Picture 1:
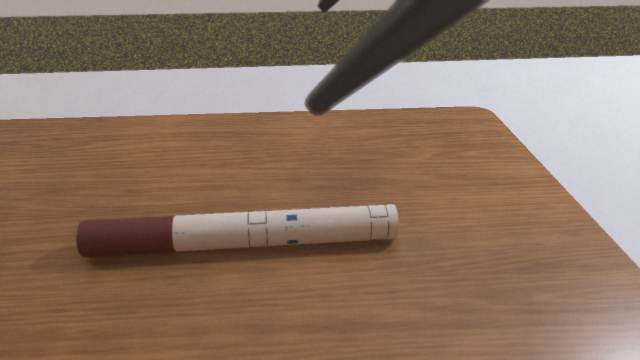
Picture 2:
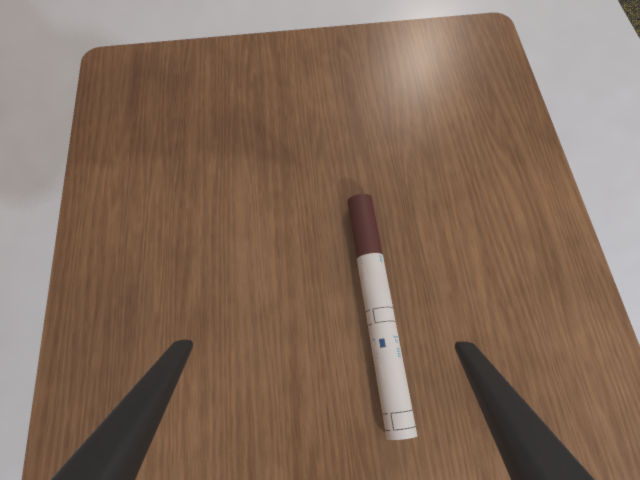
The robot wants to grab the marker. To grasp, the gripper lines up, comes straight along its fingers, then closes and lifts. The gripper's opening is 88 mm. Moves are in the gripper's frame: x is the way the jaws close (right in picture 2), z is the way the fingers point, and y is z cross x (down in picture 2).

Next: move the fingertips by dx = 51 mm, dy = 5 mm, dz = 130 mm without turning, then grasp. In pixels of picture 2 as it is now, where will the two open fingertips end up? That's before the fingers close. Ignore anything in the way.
[334, 221] and [472, 222]

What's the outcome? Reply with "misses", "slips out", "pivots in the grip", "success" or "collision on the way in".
success

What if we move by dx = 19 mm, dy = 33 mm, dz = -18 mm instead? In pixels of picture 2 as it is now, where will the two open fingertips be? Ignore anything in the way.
[245, 460] and [514, 463]

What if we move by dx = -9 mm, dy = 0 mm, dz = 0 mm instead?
[165, 343] and [427, 345]

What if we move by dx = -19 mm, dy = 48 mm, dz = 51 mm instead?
[197, 356] and [373, 357]

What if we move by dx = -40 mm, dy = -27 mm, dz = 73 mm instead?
[148, 200] and [332, 201]

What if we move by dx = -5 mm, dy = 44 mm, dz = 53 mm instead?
[226, 348] and [402, 349]
